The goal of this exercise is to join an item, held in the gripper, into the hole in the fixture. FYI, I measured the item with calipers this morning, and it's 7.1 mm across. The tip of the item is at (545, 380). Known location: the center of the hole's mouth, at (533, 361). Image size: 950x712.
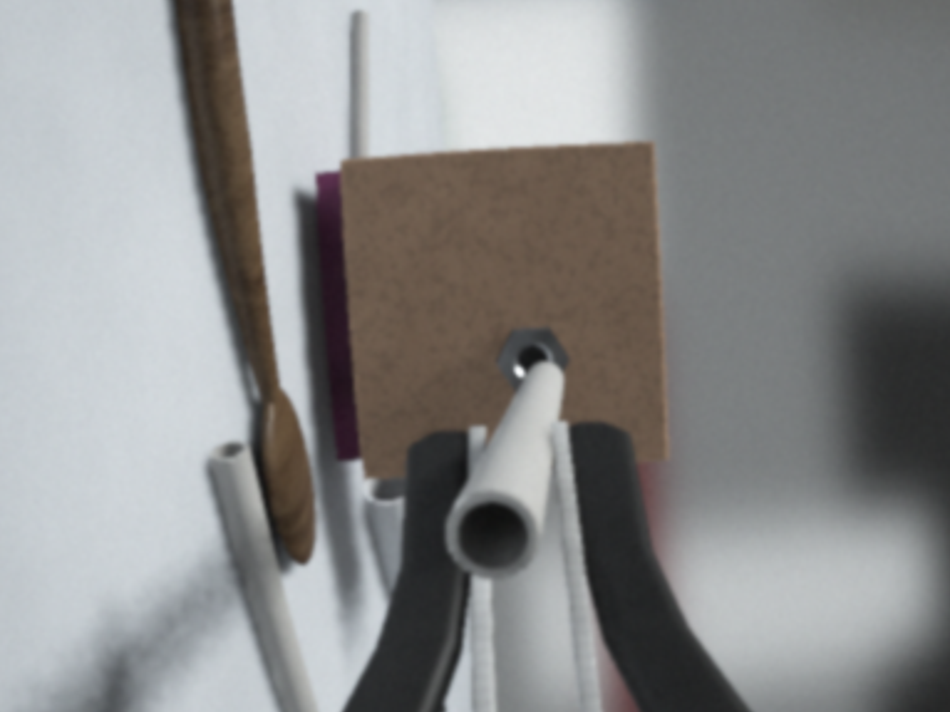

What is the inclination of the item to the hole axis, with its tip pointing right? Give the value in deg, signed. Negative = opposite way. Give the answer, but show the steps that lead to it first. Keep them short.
Tip at (545, 380)
50 mm back along its center line: (530, 423)
If it were straight, that would be at (560, 429)
The difference has a component of 30.1 px left
At about 7.52 px/mm, that's 30.1 / 7.52 = 4.0 mm
Its rear end leans asin(4.0 / 50) = 5° that way, so its tip points right
=> 5
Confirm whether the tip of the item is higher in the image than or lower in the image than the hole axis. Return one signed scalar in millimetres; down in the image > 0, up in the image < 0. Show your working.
Tip at (545, 380), hole at (533, 361)
Gap along the axis ≈ 45.1 mm
Pushed straight in, it lands at (537, 356)
Its miss has a component of 4.7 px up in the image
Scale that way ≈ 4.12 px/mm
Offset = 4.7 / 4.12 = 1.1 mm
=> -1.1
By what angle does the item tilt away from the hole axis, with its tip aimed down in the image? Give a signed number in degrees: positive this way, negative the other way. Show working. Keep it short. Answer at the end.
Tip at (545, 380)
50 mm back along its center line: (530, 423)
If it were straight, that would be at (560, 429)
The difference has a component of 6.7 px up in the image
At about 7.4 px/mm, that's 6.7 / 7.4 = 0.9 mm
Its rear end leans asin(0.9 / 50) = 1° that way, so its tip points down in the image
=> 1
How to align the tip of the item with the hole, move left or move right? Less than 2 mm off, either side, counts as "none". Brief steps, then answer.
Tip at (545, 380), hole at (533, 361)
Gap along the axis ≈ 45.1 mm
Pushed straight in, it lands at (537, 356)
Its miss has a component of 4.0 px right
Scale that way ≈ 4.14 px/mm
Offset = 4.0 / 4.14 = 1.0 mm
=> none
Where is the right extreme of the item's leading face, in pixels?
(563, 380)
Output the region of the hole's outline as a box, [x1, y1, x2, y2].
[517, 345, 548, 376]
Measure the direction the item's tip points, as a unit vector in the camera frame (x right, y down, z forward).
[0.02, -0.14, 0.99]
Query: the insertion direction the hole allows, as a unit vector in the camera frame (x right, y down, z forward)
[-0.06, -0.15, 0.99]
